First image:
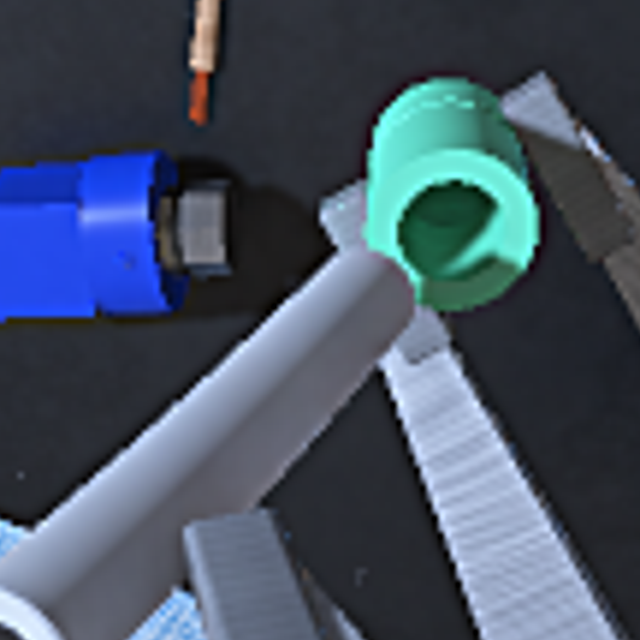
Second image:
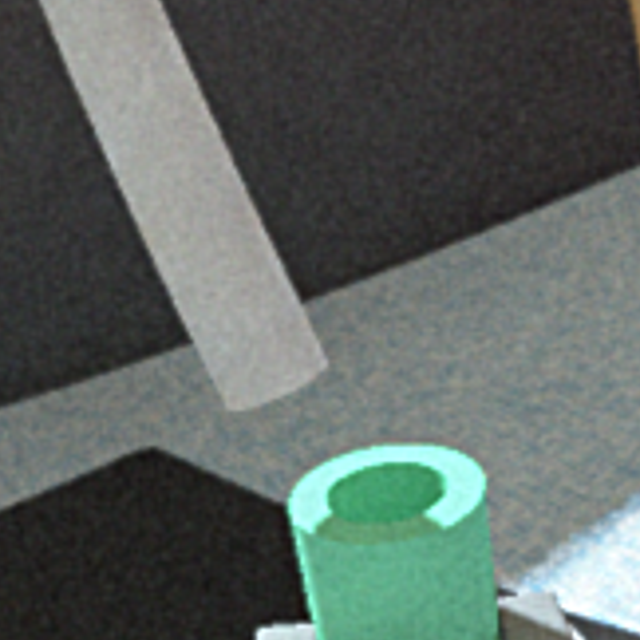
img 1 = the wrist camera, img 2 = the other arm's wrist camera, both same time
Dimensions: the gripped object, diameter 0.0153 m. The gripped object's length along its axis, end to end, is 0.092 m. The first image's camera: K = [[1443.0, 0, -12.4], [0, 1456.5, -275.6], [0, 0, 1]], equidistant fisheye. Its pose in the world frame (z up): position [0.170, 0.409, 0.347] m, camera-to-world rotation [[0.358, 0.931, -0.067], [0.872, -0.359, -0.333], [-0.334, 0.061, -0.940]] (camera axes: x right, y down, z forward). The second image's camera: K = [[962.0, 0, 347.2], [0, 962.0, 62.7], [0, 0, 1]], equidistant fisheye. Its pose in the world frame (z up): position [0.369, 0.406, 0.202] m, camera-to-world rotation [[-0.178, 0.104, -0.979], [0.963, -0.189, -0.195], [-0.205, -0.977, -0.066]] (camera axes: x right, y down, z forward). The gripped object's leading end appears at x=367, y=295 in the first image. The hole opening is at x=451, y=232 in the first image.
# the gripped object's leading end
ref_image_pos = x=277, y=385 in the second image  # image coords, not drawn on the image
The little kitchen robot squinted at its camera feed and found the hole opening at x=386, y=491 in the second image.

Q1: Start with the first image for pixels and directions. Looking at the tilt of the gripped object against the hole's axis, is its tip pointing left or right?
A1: Right
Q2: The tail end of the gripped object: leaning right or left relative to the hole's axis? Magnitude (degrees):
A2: 19° left
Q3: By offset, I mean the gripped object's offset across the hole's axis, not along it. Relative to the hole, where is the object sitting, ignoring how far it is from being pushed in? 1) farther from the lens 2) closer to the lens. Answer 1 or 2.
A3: 1
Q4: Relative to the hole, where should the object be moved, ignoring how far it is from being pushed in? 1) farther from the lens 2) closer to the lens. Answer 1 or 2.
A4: 2
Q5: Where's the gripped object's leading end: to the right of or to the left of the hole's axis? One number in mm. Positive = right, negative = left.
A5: -12.7
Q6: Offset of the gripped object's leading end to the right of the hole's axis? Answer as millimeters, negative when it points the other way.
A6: -12.7
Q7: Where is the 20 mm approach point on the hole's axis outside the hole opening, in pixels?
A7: x=454, y=284
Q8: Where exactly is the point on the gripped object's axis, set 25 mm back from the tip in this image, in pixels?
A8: x=297, y=370
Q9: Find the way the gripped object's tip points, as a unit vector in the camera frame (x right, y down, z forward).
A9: [0.58, -0.06, 0.81]
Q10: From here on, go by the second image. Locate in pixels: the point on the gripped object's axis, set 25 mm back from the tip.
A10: x=197, y=220
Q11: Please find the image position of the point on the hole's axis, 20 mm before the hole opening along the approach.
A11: x=366, y=362
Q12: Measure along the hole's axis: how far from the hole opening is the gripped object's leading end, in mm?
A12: 16.8 mm
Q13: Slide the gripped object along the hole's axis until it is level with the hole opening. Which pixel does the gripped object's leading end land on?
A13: x=297, y=490
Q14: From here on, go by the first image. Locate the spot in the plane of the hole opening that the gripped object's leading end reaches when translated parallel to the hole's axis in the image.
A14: x=370, y=251
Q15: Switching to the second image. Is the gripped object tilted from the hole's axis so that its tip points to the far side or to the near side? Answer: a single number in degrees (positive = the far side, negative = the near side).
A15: -11
